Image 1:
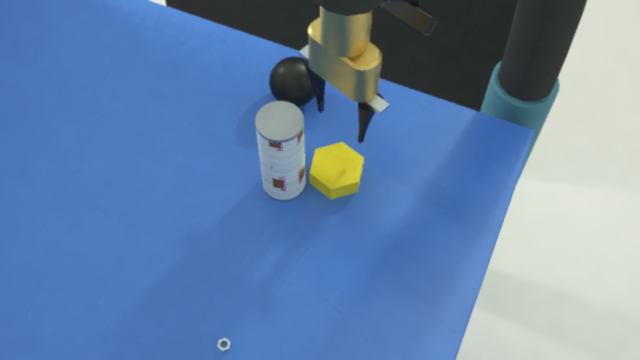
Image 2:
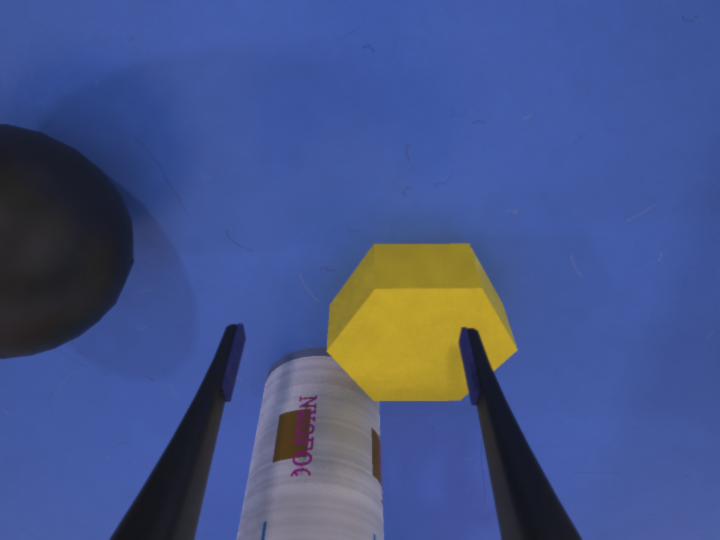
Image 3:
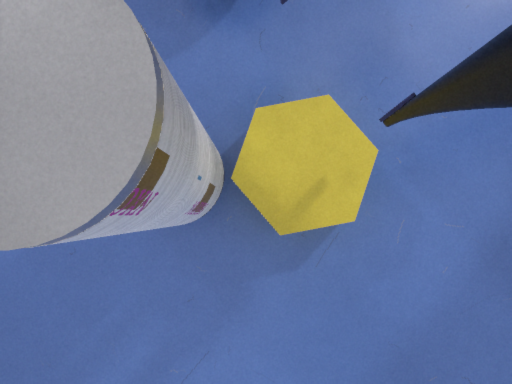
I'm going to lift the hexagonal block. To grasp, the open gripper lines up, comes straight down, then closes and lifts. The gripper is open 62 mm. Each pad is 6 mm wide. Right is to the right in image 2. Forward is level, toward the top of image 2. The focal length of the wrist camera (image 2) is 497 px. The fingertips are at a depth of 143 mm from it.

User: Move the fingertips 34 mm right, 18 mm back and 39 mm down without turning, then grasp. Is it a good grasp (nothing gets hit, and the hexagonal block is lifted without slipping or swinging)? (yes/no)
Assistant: no
